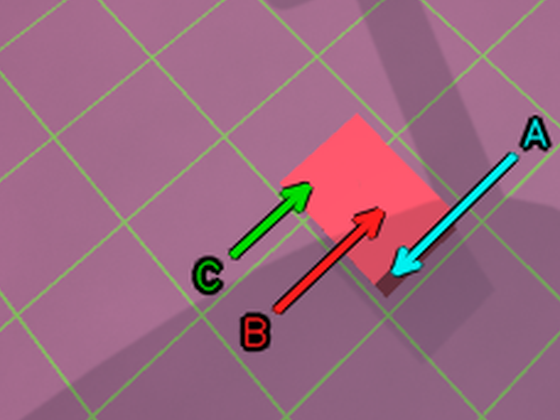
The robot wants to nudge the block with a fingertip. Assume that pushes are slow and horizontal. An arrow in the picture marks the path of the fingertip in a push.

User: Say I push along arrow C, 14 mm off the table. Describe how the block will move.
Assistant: It slides, and turns clockwise by about 40° (seen from above).
